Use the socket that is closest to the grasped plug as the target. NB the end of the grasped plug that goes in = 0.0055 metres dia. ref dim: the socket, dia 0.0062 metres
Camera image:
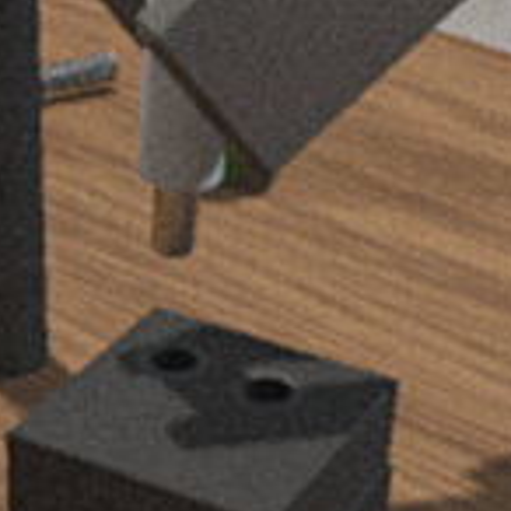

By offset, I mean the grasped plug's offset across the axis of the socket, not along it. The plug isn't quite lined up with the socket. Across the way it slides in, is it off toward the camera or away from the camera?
away
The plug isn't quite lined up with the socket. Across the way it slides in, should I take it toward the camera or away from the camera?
toward
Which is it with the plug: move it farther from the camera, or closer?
Move it closer to the camera, 2.2 mm.
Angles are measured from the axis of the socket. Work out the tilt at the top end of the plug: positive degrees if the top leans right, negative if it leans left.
+2°
